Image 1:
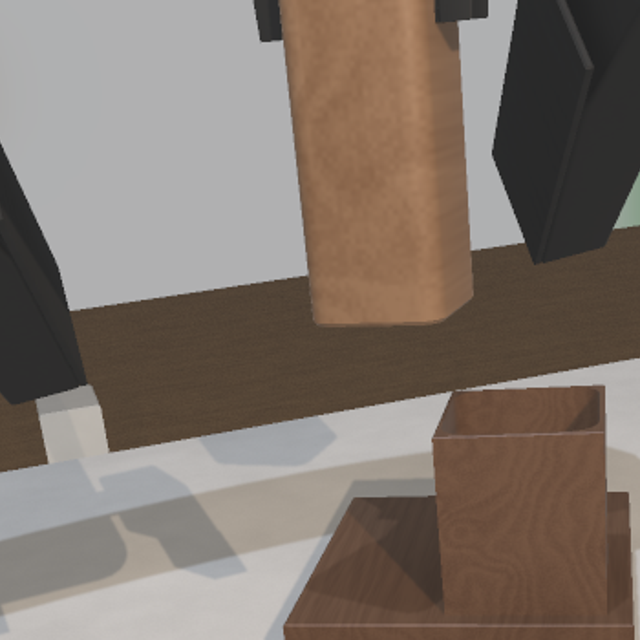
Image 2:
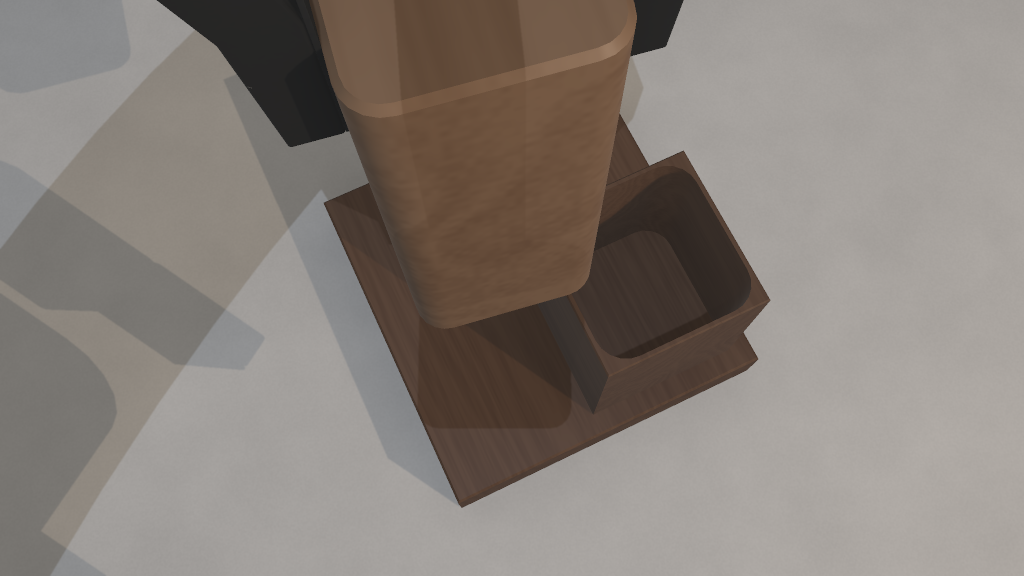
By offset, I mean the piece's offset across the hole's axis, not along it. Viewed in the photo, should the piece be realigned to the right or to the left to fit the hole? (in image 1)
Right

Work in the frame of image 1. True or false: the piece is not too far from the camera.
False

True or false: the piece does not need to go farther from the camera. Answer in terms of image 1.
True
